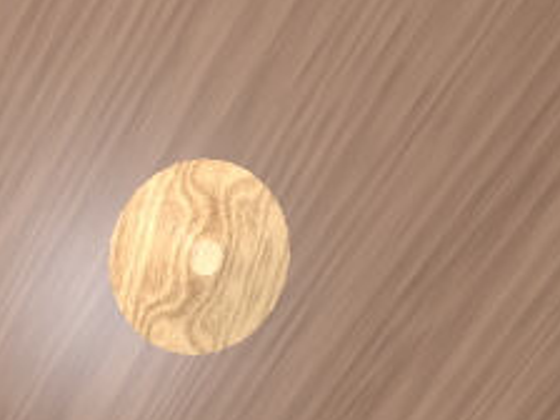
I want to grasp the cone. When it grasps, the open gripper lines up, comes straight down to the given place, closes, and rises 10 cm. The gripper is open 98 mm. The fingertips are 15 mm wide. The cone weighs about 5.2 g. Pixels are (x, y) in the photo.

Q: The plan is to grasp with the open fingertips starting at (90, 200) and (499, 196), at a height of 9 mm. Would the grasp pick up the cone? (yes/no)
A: no
